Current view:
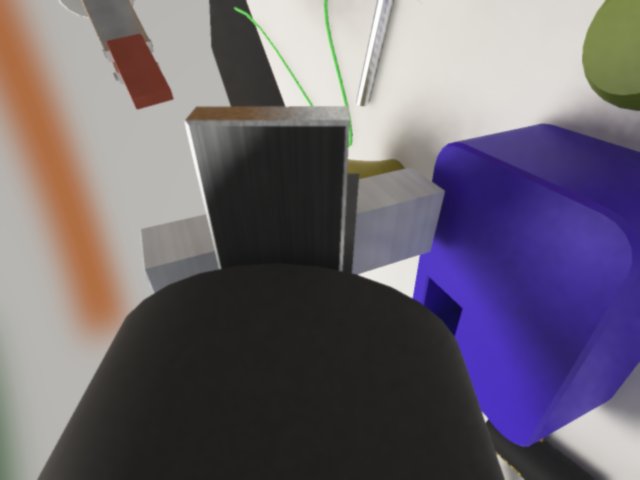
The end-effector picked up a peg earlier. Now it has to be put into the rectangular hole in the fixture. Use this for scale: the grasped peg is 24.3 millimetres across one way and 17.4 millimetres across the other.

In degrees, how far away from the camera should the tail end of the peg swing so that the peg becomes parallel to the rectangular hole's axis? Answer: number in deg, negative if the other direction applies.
0
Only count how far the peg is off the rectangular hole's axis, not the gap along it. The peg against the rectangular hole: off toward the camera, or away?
toward the camera
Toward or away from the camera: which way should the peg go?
Away from the camera
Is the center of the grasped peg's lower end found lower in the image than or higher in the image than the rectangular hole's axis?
higher
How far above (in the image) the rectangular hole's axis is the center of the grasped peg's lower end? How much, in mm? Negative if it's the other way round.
38
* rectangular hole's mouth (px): (438, 316)
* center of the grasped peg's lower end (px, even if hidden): (422, 209)
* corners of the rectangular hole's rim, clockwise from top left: (427, 277), (461, 308), (448, 354), (419, 322)
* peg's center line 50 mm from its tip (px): (285, 246)
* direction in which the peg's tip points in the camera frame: [0.92, -0.25, 0.30]
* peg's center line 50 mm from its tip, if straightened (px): (285, 246)
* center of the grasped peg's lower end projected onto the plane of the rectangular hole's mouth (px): (432, 206)
